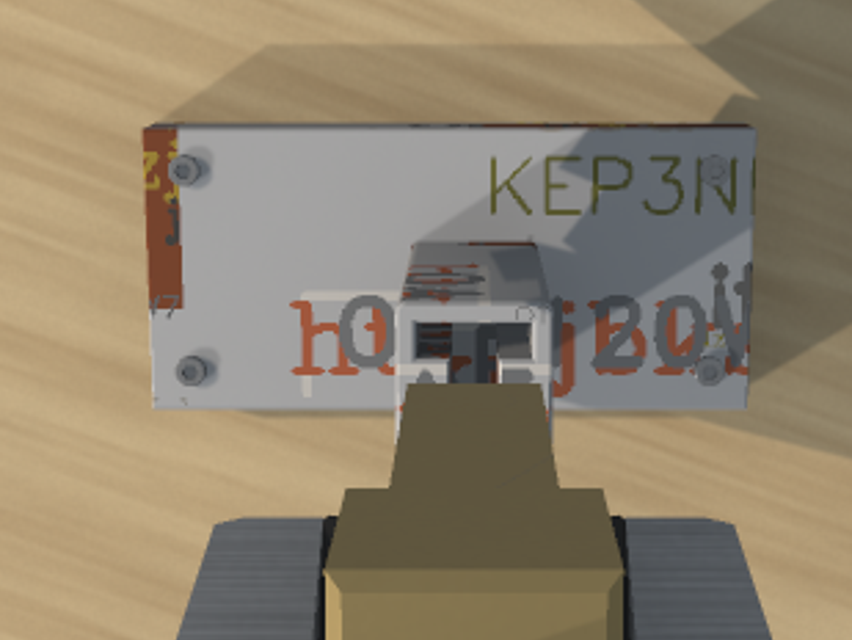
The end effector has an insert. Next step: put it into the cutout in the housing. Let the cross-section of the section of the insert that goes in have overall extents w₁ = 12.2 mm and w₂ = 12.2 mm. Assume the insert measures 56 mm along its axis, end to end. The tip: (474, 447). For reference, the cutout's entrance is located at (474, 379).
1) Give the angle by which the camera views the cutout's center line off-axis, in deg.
14

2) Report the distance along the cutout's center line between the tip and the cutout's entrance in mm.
Can't tell exactly from nearly end-on: probably 14 to 32 mm. A side view would help.

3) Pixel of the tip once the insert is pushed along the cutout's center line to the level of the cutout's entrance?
(474, 378)

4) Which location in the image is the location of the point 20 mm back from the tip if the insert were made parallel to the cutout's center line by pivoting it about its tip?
(474, 517)

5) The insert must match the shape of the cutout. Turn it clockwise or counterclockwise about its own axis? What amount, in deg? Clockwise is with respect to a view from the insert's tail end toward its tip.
0 degrees
